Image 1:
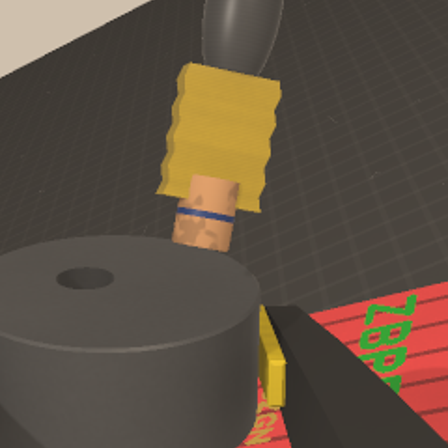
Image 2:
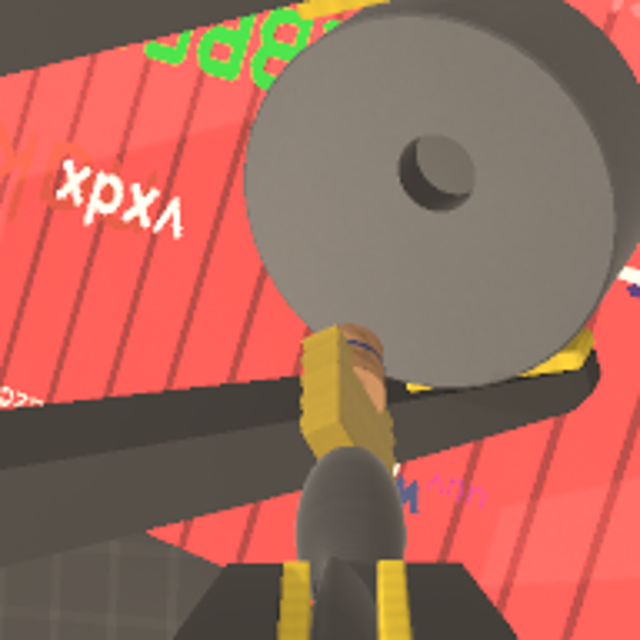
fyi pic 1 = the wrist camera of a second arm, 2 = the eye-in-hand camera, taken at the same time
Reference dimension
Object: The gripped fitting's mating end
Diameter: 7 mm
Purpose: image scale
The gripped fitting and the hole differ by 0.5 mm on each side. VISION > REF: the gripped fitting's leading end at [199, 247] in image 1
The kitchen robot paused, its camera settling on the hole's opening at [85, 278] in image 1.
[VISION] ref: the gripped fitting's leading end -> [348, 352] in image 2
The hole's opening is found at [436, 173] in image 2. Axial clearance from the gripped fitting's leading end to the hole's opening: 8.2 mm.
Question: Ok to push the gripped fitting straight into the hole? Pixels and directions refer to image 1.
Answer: No. Swing the gripped fitting's rear end 10.9° to the left and 19.5° toward the viewer, pivoting on its leading end. Shift the gripped fitting 14.6 mm to the left and 10.3 mm away from the viewer. Then guide it straight in.
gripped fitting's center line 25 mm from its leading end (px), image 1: [236, 46]
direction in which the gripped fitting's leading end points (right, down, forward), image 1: [-0.18, 0.98, -0.03]
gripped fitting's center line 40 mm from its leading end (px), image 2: [351, 605]
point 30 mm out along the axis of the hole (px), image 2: [322, 285]
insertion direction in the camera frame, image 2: [0.36, -0.39, 0.85]
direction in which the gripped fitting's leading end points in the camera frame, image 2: [-0.01, -0.50, 0.86]
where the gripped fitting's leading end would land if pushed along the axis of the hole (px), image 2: [376, 321]
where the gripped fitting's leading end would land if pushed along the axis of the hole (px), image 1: [199, 308]
